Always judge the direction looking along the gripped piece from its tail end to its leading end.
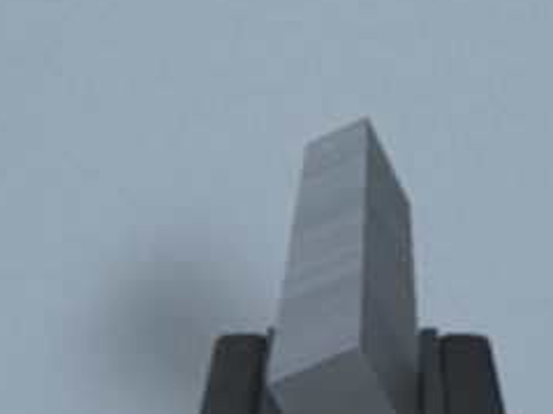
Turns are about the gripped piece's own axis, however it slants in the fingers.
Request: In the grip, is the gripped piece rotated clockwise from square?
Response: No
